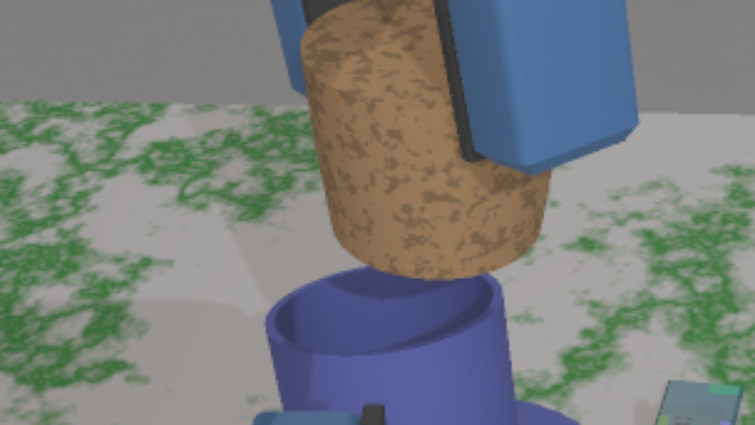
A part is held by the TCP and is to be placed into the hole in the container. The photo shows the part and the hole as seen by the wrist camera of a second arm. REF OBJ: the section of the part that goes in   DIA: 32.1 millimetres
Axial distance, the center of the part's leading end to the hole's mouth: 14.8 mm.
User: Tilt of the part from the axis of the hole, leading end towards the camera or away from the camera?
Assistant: Away
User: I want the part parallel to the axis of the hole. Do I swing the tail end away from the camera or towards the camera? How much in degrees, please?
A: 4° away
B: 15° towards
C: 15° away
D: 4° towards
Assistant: C
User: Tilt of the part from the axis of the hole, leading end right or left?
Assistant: Left
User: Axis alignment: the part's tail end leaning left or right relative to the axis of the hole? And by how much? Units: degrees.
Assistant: Right, 6°
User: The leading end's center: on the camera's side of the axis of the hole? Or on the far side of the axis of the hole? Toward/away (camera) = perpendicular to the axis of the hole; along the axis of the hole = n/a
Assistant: Camera's side
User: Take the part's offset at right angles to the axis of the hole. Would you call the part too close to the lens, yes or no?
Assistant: Yes
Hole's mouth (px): (384, 304)
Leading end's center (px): (437, 219)
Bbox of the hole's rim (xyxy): [274, 264, 492, 351]
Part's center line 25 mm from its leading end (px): (436, 50)
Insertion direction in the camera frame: [0.10, 0.88, 0.47]
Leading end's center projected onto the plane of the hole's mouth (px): (450, 316)
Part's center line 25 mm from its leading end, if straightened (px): (411, 36)
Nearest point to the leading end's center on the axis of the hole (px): (368, 210)
